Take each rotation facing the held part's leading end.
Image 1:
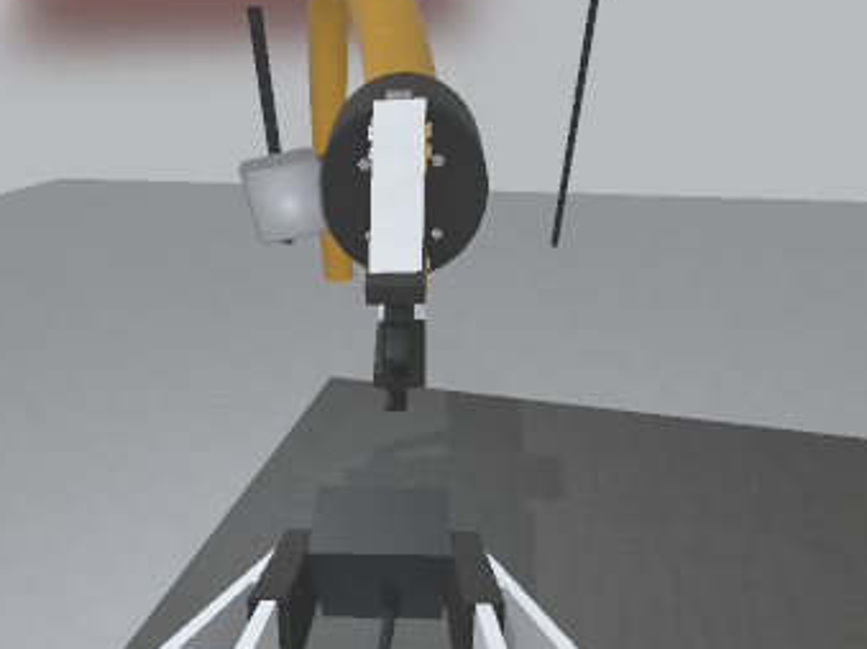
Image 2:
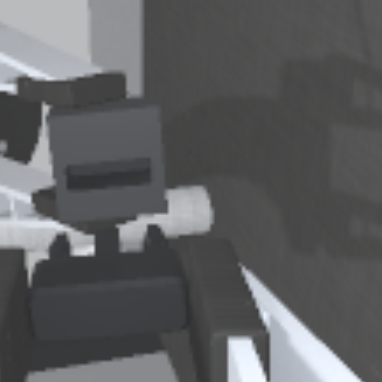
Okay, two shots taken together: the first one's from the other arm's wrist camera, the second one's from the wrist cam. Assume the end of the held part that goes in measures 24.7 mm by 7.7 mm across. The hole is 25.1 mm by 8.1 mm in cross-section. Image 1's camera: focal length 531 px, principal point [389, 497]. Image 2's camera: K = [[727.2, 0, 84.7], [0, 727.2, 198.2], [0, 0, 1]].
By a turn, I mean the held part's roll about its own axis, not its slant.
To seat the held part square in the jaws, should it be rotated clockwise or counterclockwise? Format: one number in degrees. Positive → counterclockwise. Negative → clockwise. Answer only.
3
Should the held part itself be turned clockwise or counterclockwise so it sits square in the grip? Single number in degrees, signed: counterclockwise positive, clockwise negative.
3
